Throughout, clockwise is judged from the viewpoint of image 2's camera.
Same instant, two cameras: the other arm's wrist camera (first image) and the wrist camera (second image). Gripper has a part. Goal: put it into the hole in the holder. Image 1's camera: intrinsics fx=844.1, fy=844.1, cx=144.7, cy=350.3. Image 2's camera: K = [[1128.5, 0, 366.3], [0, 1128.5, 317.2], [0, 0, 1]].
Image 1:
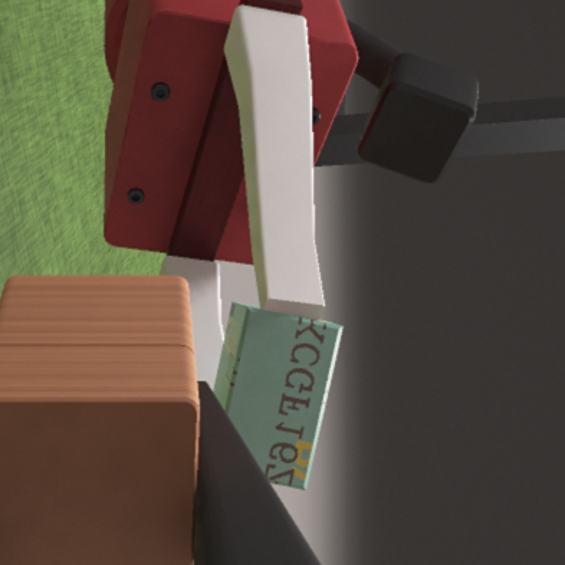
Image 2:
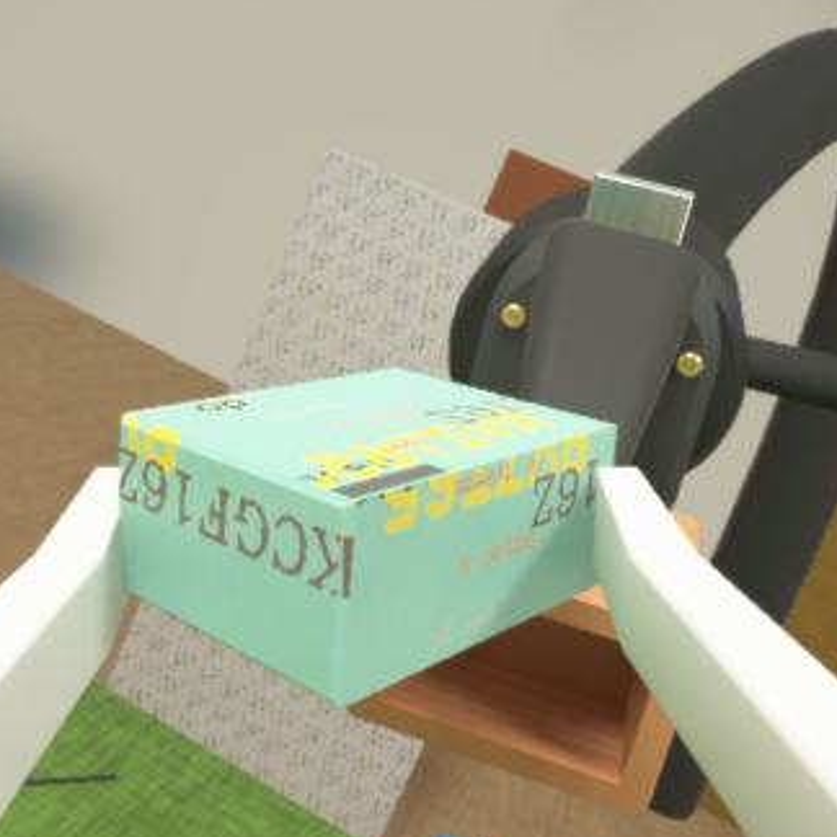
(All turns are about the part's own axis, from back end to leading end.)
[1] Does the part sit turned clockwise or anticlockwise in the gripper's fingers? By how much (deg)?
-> 6° clockwise
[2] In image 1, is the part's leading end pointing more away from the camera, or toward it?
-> toward
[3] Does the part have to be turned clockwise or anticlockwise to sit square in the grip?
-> anticlockwise
